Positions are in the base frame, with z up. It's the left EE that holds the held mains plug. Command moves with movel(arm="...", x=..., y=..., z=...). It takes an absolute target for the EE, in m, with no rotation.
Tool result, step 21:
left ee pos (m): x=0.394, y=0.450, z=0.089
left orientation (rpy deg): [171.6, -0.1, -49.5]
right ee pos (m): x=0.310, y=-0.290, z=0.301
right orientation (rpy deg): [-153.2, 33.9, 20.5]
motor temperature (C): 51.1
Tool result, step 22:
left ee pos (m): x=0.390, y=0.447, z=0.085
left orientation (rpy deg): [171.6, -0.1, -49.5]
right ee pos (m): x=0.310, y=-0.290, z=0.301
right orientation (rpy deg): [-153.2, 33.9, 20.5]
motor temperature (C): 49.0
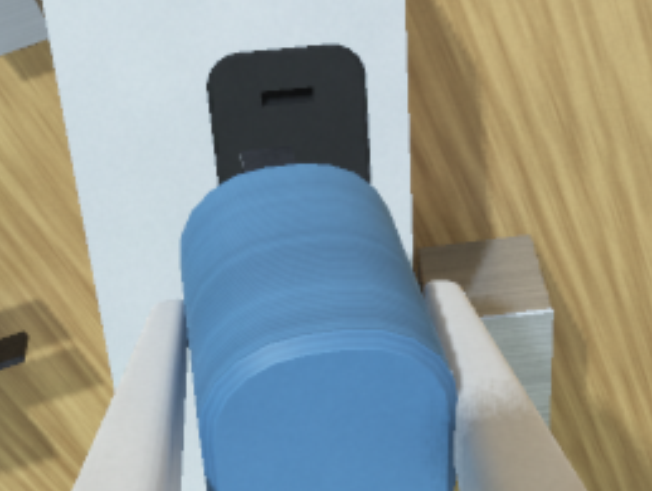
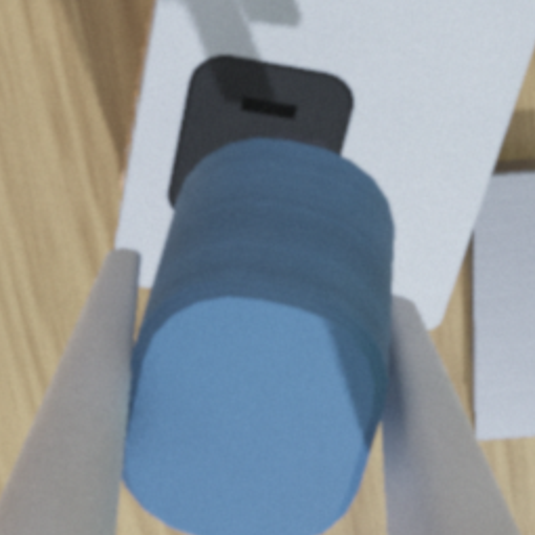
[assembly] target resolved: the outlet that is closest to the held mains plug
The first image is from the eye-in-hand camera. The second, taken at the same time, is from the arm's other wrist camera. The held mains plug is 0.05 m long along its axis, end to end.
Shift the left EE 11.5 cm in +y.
movel(arm="left", x=0.390, y=0.562, z=0.085)

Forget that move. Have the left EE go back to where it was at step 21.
movel(arm="left", x=0.394, y=0.450, z=0.089)
